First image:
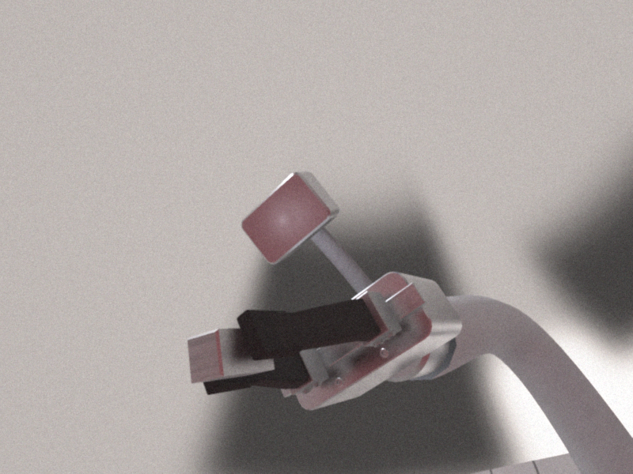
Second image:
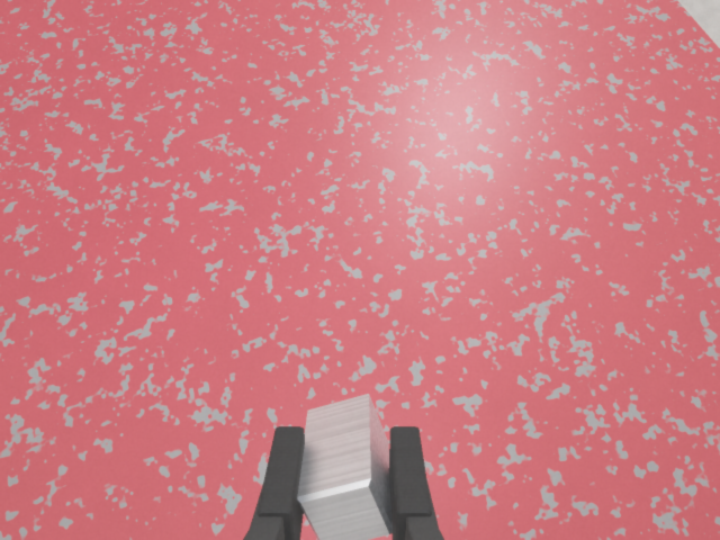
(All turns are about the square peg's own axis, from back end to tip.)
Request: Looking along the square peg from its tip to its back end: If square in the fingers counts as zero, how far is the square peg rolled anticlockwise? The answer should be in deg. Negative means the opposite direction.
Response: -19
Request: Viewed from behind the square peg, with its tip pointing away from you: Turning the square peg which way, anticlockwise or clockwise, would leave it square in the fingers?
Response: clockwise
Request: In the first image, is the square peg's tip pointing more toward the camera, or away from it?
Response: toward
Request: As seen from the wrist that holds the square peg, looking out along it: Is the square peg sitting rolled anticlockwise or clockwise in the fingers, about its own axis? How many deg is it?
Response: 19° anticlockwise
